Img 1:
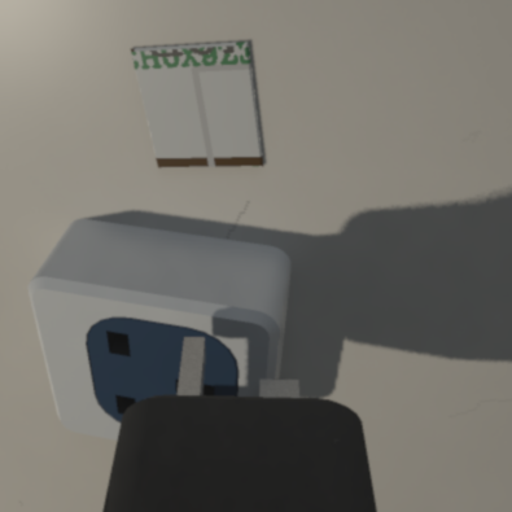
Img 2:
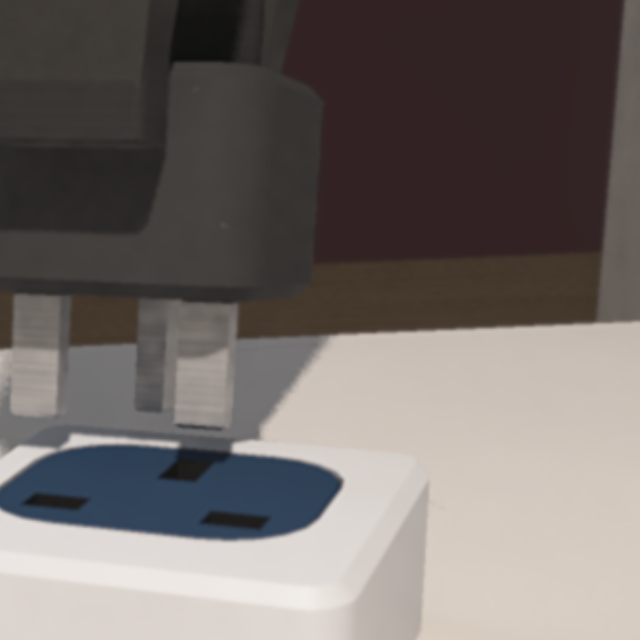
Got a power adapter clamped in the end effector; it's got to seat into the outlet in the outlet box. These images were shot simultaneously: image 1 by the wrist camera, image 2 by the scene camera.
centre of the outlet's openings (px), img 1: [162, 383]
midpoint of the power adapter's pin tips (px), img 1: [242, 383]
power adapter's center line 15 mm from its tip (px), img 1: [241, 448]
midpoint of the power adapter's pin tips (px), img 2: [140, 415]
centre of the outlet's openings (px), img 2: [168, 487]
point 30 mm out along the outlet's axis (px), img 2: [169, 241]
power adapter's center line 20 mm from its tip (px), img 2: [147, 262]
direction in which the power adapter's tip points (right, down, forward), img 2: [-0.03, 0.98, 0.17]
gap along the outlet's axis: 4 mm
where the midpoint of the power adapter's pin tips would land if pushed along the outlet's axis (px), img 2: [140, 440]
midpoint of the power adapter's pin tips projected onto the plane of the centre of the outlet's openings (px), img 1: [245, 369]
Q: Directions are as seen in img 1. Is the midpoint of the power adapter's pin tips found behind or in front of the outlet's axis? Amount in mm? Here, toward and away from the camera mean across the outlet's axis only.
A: in front, 13 mm
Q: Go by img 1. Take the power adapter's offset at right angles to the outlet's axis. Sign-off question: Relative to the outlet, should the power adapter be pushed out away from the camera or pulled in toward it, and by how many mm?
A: Out away from the camera, 13 mm
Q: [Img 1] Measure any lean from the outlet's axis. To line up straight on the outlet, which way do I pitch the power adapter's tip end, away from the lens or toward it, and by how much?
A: Toward the lens, 2°
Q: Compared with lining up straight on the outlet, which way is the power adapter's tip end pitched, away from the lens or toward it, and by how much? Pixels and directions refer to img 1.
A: Away from the lens, 2°
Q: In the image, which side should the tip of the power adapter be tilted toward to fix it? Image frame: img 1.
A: Right
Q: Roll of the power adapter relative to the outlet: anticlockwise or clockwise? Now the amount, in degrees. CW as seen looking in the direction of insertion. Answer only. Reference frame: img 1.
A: anticlockwise, 1°
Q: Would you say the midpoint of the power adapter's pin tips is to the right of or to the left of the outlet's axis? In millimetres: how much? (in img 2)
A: left, 4 mm
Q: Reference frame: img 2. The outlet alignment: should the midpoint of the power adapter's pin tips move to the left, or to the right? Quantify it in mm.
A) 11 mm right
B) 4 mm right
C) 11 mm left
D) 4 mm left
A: B
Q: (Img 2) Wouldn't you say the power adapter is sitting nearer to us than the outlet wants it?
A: No
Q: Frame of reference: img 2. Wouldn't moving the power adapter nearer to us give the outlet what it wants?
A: Yes
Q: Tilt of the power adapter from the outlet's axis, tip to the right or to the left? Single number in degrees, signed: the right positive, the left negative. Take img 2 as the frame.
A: -3
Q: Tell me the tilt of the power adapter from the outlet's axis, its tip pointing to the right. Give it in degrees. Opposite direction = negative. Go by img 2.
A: -3
